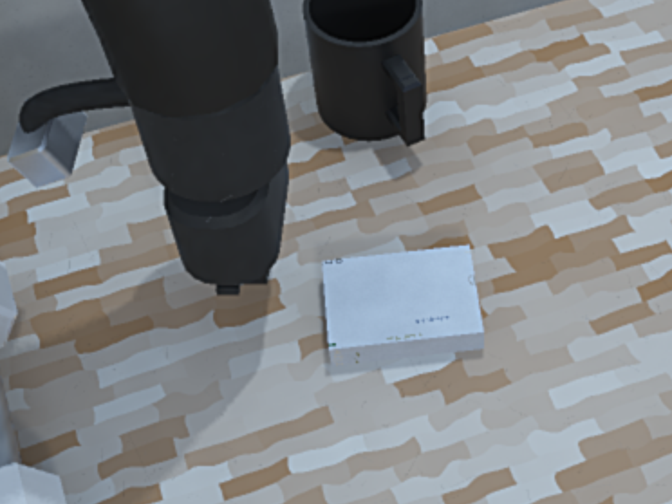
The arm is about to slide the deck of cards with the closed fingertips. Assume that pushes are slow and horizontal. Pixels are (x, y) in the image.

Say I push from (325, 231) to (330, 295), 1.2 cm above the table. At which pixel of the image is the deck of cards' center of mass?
(401, 304)

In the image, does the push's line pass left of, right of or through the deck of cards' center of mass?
Left of it

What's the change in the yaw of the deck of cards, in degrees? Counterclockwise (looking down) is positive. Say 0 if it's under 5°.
29
